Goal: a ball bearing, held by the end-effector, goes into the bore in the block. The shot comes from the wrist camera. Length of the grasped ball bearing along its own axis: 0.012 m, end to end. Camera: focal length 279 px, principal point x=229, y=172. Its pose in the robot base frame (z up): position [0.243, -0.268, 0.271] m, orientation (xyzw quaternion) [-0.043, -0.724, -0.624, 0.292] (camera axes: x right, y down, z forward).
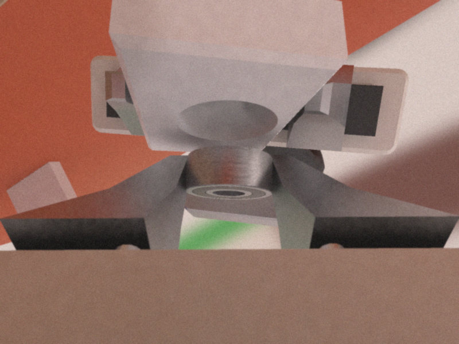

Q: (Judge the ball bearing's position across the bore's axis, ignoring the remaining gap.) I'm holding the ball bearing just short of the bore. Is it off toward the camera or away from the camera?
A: It's off away from the camera.
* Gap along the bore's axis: 6.9 mm
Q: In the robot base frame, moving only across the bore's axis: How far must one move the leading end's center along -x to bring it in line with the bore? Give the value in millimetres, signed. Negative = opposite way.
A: -4.9
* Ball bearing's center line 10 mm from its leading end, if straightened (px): x=230, y=186
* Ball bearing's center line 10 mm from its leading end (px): x=229, y=186
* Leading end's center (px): x=229, y=159
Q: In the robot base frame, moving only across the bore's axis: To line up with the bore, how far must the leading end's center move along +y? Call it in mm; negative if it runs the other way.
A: -15.0
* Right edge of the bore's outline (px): x=277, y=123
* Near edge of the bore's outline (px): x=226, y=100
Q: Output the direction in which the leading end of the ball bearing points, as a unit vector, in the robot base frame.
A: [-0.53, 0.00, -0.85]
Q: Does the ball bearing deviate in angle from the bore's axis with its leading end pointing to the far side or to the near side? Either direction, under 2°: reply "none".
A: none
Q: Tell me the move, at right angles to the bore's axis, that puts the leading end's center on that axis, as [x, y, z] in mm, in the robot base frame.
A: [4.9, -15.0, -2.8]
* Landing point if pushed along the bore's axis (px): x=229, y=141
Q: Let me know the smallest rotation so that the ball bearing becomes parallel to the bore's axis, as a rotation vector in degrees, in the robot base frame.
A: [0, -2, 0]
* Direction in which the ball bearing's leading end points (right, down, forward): [0.03, -0.97, 0.24]
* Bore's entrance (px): x=227, y=124
